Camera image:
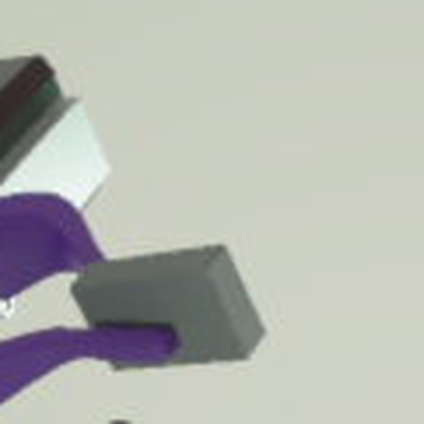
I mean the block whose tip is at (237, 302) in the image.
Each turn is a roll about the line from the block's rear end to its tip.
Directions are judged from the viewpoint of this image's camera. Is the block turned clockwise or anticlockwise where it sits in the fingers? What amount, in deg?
clockwise, 5°
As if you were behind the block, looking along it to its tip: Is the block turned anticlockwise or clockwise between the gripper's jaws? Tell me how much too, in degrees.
anticlockwise, 5°
